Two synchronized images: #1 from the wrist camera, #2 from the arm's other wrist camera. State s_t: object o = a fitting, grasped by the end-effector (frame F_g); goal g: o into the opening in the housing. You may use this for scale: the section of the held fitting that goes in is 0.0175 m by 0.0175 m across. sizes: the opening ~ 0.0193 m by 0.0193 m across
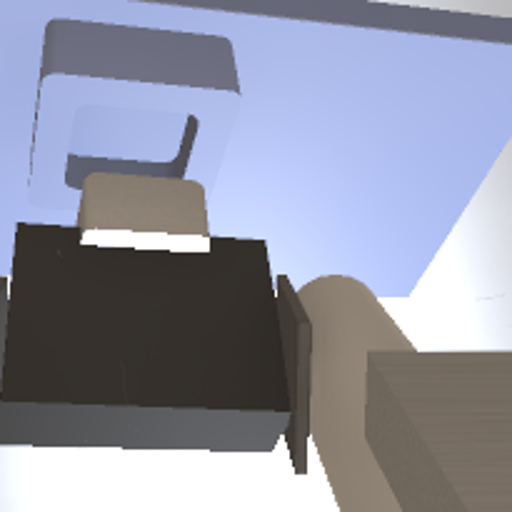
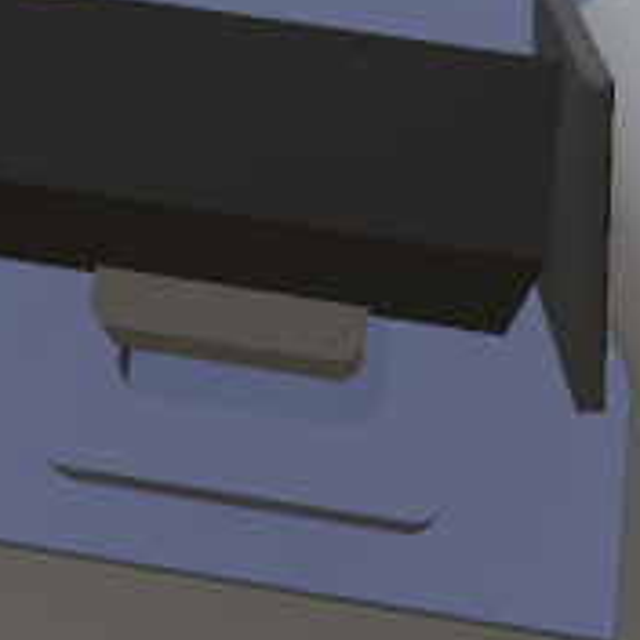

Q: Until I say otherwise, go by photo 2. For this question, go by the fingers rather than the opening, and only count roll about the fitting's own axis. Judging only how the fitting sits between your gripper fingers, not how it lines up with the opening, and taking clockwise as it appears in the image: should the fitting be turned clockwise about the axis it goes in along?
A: No
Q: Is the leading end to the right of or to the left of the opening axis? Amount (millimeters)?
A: Left, 0.6 mm
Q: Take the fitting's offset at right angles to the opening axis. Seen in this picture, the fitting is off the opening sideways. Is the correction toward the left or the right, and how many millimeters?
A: Toward the right, 0.6 mm
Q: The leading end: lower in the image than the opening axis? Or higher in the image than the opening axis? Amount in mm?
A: Higher, 0.5 mm
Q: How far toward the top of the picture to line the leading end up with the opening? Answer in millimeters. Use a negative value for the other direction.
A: -0.5
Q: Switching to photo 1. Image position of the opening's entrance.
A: [130, 152]
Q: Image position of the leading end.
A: [136, 213]
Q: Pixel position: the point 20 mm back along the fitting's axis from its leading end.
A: [140, 329]
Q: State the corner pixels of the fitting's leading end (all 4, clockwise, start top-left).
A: [87, 171], [202, 180], [180, 251], [74, 244]
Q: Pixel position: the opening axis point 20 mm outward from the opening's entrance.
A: [133, 254]
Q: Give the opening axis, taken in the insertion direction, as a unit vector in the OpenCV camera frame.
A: [-0.06, -0.69, 0.72]
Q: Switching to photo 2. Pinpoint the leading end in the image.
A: [251, 233]
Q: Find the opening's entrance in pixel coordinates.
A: [265, 272]
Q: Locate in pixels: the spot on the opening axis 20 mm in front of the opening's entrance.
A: [256, 217]
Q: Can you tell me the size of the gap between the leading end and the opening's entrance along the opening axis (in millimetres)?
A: 12.0 mm
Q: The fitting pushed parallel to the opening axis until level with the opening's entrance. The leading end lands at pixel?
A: [256, 265]
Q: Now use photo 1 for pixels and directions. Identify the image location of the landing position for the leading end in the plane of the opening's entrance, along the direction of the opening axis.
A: [134, 155]
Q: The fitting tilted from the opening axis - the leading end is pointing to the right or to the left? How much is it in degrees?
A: Right, 0.1°
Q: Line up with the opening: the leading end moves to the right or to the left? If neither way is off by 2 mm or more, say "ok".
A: ok
